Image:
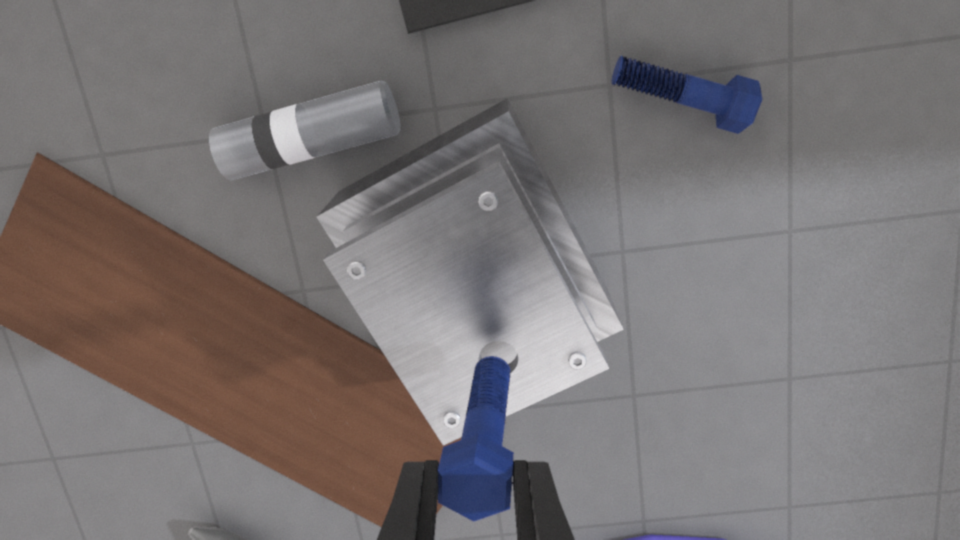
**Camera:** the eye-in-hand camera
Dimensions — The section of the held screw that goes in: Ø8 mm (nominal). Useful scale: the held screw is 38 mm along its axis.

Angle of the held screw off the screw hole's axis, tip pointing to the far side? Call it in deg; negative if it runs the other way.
-6
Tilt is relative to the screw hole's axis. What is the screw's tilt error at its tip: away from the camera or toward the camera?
The tip is off by 6° toward the camera.
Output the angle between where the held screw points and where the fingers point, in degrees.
10
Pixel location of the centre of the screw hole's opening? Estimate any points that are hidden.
[498, 359]
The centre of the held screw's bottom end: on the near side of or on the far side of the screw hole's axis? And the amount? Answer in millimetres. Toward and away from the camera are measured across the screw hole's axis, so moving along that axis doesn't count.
2.3 mm to the near side
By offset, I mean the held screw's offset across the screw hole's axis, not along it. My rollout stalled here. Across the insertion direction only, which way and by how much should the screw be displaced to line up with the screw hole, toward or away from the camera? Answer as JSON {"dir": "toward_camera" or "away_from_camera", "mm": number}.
{"dir": "away_from_camera", "mm": 2.3}
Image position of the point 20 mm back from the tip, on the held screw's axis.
[483, 428]
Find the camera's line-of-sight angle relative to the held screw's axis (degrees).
34
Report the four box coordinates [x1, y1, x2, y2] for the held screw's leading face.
[475, 355, 510, 385]
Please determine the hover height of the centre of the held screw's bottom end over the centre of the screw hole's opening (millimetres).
10.3
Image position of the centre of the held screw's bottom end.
[492, 370]
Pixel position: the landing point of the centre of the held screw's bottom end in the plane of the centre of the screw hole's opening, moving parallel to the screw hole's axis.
[493, 349]
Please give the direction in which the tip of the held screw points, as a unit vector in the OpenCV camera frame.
[0.10, -0.43, 0.90]
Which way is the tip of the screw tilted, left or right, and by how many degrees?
Right, 4 degrees
